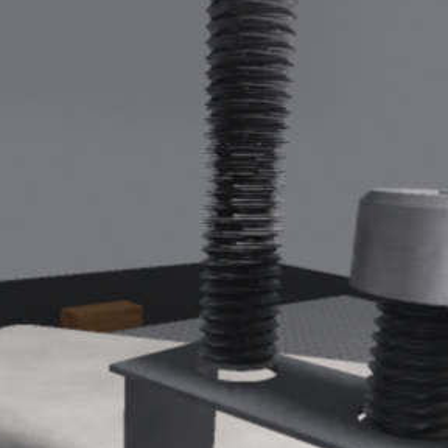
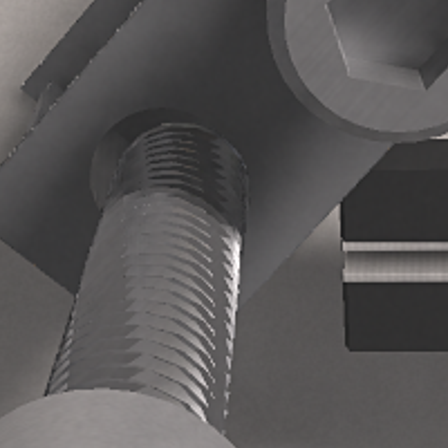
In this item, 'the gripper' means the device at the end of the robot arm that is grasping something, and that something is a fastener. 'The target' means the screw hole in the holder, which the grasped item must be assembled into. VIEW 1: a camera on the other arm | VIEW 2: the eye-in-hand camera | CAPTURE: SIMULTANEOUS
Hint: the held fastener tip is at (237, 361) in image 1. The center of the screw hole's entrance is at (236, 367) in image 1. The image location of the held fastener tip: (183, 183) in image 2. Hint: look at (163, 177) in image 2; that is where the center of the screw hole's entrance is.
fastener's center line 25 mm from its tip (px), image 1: (241, 260)
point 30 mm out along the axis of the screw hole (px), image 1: (243, 249)
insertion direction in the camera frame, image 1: [-0.03, 0.95, 0.32]
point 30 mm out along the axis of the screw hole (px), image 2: (151, 254)
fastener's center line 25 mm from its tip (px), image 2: (168, 250)
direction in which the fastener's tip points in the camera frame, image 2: [0.04, -0.30, 0.95]
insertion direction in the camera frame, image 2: [0.00, -0.28, 0.96]
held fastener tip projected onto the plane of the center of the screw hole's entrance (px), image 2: (183, 177)
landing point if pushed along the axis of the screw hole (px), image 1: (236, 371)

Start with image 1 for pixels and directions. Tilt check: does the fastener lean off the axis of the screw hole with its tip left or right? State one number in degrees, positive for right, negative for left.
+1

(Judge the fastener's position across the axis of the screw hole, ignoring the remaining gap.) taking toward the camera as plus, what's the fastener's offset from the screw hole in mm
+3 mm

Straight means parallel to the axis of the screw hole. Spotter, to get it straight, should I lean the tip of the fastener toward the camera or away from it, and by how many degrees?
Away from the camera, 2°

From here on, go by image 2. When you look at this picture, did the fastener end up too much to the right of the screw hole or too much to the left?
right

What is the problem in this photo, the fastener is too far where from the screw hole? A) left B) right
B

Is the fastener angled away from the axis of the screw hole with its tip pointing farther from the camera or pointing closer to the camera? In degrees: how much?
2 degrees closer
